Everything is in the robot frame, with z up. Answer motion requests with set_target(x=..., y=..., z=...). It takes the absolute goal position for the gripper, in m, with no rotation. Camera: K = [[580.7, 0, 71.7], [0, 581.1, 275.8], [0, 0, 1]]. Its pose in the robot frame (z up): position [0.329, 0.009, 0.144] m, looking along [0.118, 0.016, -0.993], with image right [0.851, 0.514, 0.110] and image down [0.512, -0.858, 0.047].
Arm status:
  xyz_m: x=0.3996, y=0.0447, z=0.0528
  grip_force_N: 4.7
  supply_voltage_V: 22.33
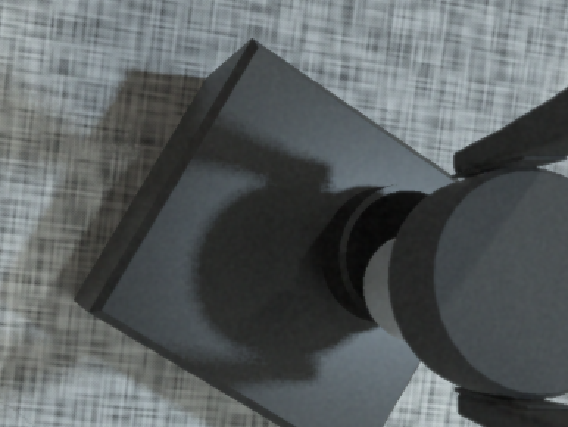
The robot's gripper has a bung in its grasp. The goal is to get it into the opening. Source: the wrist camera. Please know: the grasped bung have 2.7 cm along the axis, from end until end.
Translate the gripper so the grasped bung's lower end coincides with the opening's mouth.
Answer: set_target(x=0.3962, y=0.0502, z=0.0507)

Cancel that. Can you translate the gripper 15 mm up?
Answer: set_target(x=0.3996, y=0.0447, z=0.0678)
